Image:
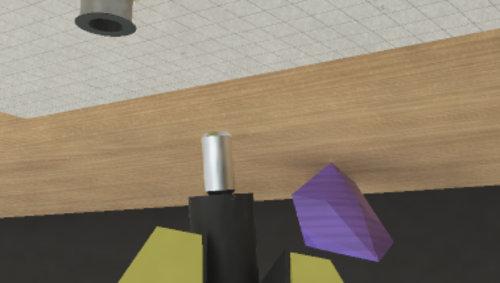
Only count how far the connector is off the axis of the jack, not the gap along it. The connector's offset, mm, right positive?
19.7 mm

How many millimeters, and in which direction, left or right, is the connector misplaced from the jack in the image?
19.7 mm, right

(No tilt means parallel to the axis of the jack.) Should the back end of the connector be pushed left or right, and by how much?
Left, 8°

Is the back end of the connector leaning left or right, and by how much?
Right, 8°

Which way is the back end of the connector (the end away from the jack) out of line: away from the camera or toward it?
Away from the camera

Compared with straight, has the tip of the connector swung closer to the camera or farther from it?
closer

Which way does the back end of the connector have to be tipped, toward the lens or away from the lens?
Toward the lens

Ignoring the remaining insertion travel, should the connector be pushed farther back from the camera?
No.
